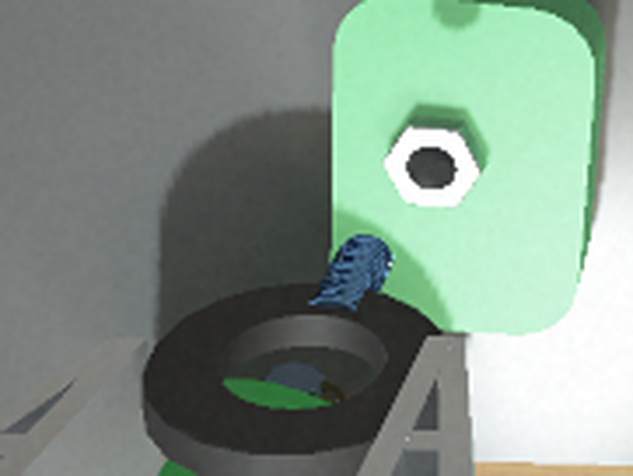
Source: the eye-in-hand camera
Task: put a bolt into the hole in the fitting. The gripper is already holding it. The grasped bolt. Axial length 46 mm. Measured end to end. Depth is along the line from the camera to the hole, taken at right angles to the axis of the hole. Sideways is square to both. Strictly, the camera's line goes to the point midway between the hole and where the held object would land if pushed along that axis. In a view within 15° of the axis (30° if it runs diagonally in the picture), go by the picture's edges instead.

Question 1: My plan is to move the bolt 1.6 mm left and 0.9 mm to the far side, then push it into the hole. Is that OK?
Not yet. That move goes the wrong way. Move the bolt 1.6 mm right and 0.9 mm to the far side. Then guide it straight in.
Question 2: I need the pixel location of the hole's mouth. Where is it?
(431,168)
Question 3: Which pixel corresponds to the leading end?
(366,256)
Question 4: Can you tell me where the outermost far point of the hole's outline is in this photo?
(419,187)
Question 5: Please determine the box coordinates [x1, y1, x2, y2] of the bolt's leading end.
[339, 233, 393, 279]
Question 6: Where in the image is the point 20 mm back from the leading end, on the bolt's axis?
(324,335)
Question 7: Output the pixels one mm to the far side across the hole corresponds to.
5.3
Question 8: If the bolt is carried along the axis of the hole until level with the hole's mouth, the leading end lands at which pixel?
(425,159)
